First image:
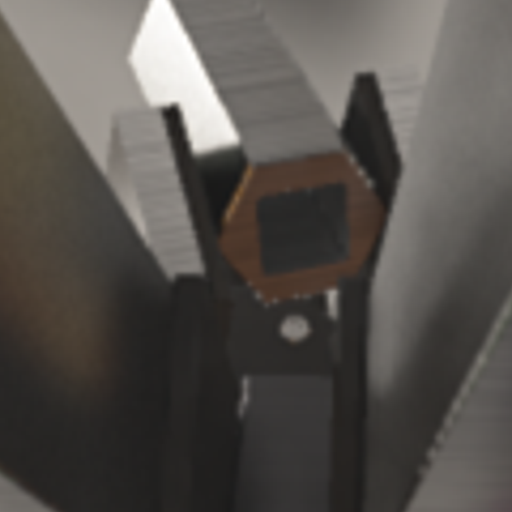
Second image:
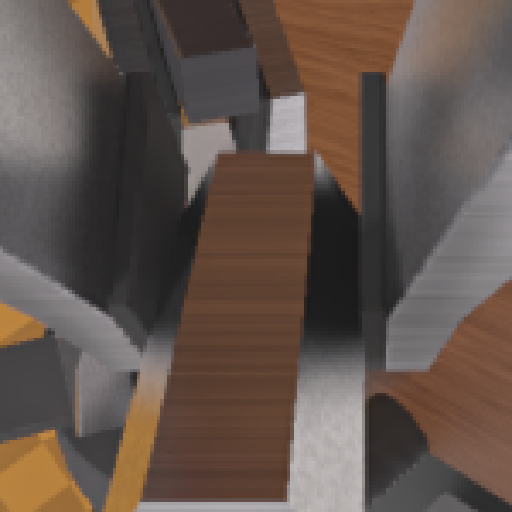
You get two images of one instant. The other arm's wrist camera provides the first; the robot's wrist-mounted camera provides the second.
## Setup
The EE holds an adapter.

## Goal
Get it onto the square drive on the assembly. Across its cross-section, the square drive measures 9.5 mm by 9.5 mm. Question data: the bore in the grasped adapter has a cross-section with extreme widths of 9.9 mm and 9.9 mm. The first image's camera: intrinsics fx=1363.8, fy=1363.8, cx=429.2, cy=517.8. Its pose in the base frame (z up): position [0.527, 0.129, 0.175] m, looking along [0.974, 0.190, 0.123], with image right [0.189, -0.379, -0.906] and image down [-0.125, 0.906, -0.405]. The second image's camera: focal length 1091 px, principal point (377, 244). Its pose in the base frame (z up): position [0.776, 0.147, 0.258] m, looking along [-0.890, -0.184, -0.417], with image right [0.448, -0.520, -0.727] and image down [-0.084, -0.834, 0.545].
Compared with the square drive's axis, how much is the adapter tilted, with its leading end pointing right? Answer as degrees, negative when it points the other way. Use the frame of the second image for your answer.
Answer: 18
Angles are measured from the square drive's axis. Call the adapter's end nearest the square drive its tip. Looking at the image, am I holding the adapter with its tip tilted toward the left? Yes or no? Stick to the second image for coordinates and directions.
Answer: No
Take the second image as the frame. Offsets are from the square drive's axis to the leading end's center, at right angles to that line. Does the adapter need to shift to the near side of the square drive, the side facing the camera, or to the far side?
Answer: far
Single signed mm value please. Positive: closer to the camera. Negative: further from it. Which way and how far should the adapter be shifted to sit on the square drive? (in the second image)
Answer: -0.8
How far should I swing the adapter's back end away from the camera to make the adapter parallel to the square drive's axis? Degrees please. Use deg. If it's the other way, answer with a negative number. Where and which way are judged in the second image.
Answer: 10
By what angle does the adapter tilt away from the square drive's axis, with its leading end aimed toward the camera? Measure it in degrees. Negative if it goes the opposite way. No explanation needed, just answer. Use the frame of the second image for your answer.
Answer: -10
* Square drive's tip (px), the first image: (300, 414)
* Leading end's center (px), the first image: (304, 230)
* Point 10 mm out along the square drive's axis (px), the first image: (307, 342)
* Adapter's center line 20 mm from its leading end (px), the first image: (256, 140)
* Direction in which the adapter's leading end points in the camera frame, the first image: [0.34, 0.66, -0.67]
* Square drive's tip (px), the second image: (221, 85)
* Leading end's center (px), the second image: (272, 220)
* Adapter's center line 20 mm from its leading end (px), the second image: (255, 346)
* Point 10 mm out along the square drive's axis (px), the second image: (241, 128)
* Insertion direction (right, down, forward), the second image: [-0.34, -0.61, 0.72]
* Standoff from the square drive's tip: 28.4 mm
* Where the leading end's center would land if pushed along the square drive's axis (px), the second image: (209, 85)
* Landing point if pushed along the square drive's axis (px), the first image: (284, 417)
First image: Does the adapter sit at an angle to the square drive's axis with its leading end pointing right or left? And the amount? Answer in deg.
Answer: 19° right
